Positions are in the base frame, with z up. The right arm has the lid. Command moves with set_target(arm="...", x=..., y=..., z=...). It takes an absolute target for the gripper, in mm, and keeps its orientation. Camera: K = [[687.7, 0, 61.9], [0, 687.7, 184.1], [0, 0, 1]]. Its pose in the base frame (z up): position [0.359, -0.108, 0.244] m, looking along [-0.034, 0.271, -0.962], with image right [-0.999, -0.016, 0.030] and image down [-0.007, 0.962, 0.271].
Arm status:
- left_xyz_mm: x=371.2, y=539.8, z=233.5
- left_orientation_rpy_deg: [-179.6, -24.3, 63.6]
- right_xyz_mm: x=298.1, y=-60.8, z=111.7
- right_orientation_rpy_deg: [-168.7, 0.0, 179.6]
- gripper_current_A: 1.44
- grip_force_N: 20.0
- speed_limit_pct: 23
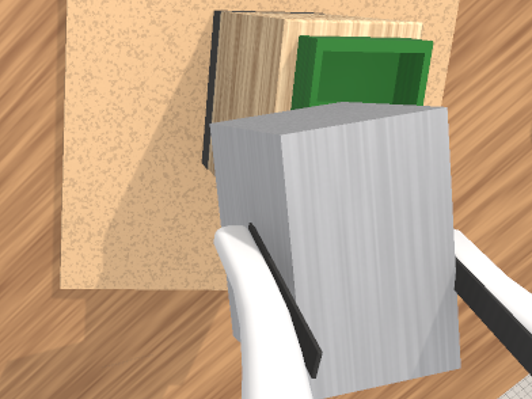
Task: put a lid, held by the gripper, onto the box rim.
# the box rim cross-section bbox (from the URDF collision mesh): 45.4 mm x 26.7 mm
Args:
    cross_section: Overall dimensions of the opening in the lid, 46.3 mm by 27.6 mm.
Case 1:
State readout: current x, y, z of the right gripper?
x=298.1, y=-60.8, z=111.7

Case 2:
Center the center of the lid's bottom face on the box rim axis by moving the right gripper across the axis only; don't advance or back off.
set_target(arm="right", x=280.5, y=-79.4, z=111.7)
